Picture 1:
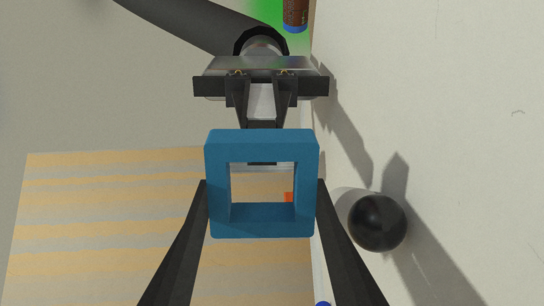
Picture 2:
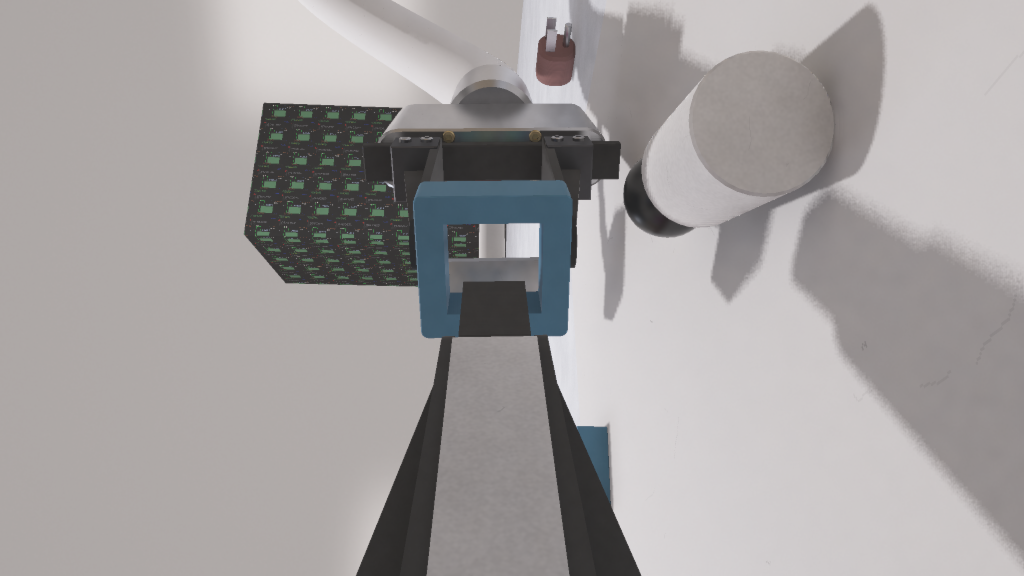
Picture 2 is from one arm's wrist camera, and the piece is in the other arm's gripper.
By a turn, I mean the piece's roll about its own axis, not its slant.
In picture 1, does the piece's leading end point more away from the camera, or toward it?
Away
